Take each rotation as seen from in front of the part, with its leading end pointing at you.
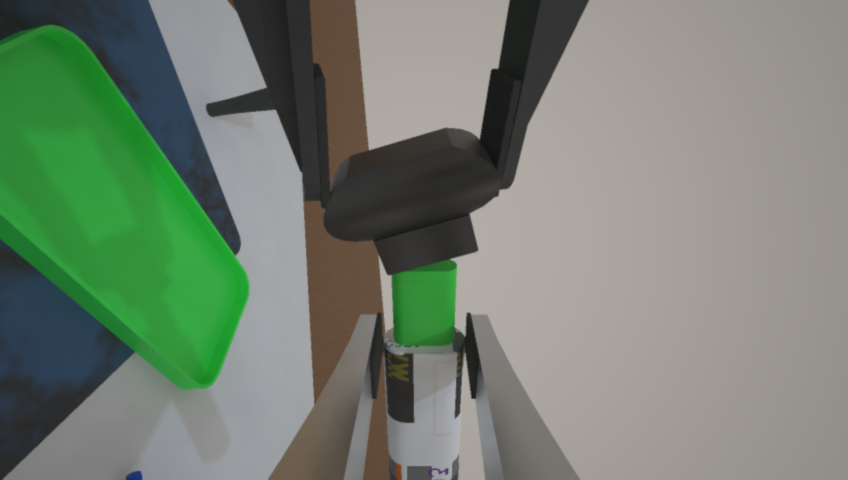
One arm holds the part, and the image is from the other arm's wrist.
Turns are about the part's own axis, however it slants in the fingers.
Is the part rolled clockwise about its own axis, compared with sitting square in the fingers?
No

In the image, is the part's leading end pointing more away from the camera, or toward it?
Away
